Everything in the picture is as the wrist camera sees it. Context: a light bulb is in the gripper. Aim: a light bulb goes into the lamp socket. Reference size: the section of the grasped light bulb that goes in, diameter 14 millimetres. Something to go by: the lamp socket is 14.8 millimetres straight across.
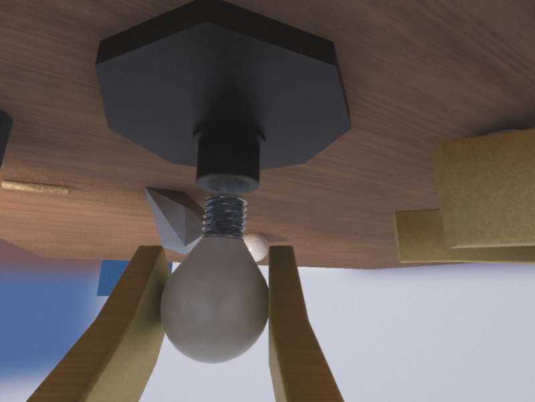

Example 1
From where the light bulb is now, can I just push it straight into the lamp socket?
Not yet. Swing the light bulb's back end 3° to the right and 2° further from the camera, pivoting on its leading end. Then push it straight in.
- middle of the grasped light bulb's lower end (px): (226, 199)
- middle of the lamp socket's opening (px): (227, 185)
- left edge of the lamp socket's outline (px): (205, 184)
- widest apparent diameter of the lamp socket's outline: 44 px
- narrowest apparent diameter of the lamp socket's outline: 14 px
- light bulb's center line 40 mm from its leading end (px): (214, 331)
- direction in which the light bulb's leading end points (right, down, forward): [0.04, -0.94, 0.33]
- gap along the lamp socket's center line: 5.0 mm
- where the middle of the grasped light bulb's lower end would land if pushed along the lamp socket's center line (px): (227, 185)
